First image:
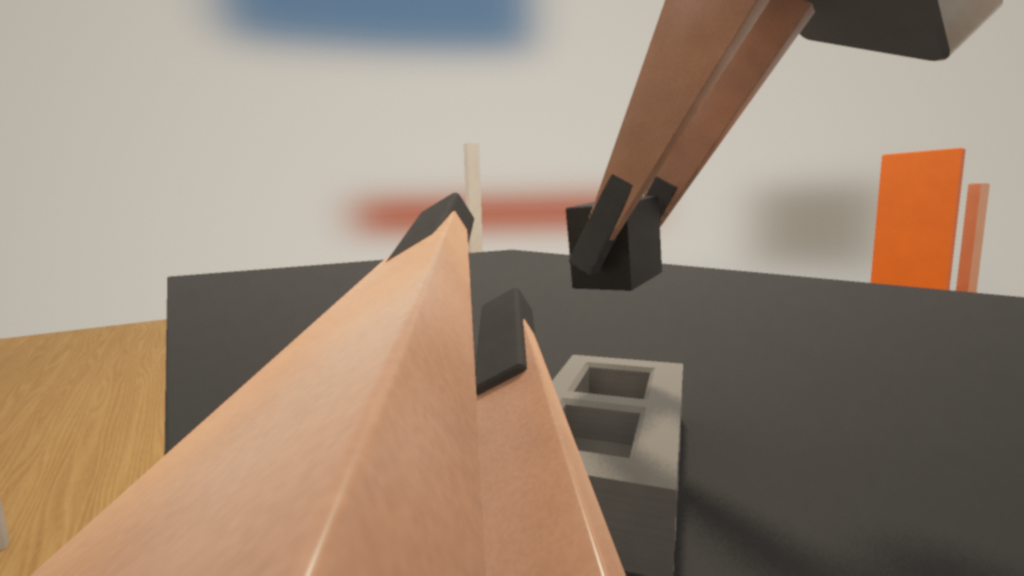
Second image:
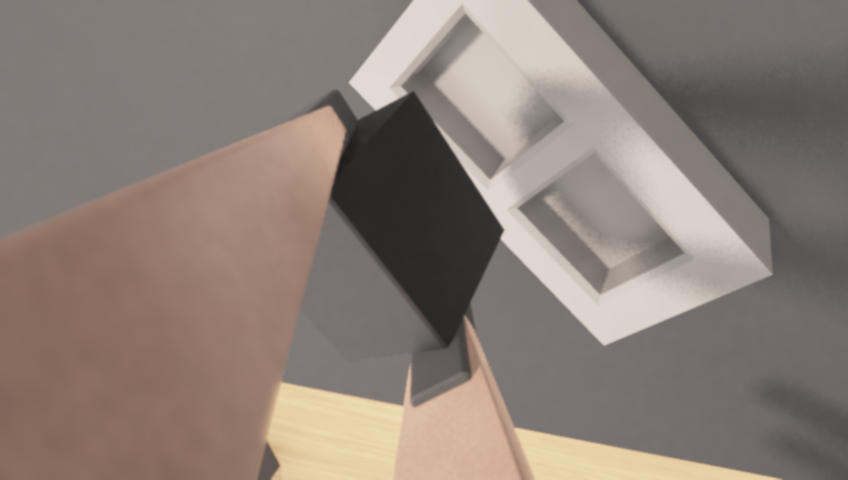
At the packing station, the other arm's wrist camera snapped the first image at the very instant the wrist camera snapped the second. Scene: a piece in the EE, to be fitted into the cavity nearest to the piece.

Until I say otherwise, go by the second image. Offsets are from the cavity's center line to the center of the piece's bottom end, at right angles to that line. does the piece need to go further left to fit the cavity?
yes
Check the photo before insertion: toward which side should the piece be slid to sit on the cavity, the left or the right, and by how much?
The left, 2 mm
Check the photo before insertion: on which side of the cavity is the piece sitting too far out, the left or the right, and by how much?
The right, 2 mm
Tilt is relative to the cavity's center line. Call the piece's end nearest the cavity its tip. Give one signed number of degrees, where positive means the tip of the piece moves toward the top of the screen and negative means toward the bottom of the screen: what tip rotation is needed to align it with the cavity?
-6
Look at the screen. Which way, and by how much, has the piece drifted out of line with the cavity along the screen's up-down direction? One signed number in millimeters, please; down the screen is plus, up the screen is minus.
-1 mm
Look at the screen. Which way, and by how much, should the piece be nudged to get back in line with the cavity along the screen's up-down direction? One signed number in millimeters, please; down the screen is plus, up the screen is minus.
+1 mm
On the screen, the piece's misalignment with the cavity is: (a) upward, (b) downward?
(a) upward
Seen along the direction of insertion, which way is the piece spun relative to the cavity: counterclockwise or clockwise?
It's spun clockwise.
